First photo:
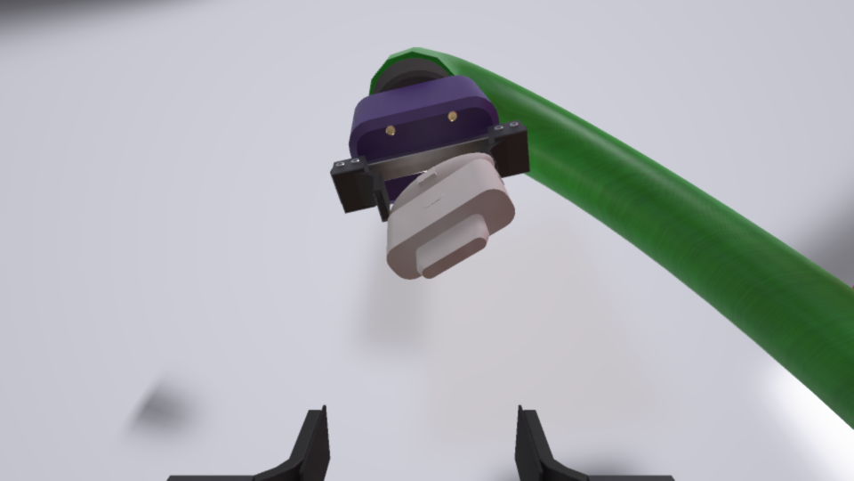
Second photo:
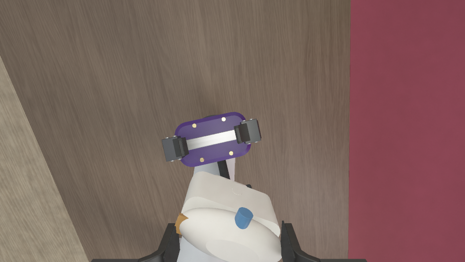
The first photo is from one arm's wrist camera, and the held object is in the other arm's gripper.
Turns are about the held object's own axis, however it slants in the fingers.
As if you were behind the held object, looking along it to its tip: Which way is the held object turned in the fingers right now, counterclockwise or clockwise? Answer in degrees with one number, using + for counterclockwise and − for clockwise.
-23
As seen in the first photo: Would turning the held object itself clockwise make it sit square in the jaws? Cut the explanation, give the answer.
yes
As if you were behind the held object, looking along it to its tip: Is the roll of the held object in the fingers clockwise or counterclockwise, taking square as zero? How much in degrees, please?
clockwise, 23 degrees
